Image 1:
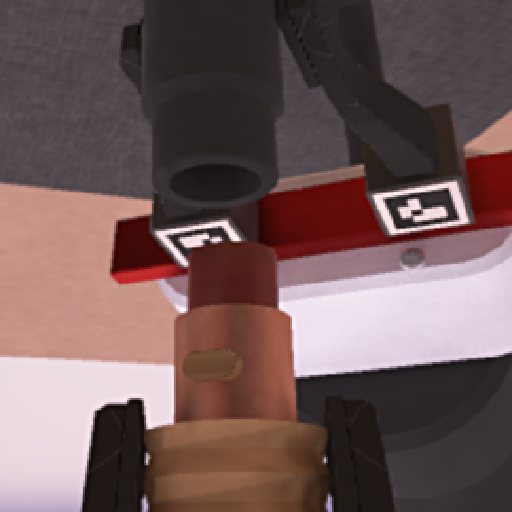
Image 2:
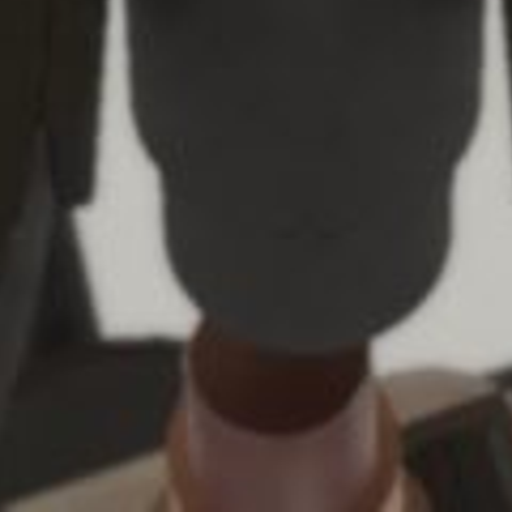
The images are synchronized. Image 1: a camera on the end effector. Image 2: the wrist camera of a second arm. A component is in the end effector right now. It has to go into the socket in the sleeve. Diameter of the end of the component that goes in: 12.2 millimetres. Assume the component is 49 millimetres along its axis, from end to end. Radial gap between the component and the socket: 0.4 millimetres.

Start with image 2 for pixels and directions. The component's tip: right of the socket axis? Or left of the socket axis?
left
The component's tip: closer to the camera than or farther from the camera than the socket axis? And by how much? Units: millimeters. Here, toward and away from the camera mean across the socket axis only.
closer, 0.6 mm
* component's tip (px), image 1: (232, 254)
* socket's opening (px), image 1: (215, 183)
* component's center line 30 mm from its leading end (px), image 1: (236, 490)
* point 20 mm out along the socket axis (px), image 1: (218, 322)
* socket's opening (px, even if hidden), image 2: (307, 224)
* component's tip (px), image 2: (278, 351)
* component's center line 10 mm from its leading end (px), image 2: (284, 455)
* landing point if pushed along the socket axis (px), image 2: (276, 234)
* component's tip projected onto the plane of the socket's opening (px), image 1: (229, 183)
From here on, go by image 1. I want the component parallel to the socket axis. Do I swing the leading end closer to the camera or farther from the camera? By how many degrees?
farther, 1°
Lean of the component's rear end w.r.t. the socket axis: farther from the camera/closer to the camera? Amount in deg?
farther, 1°
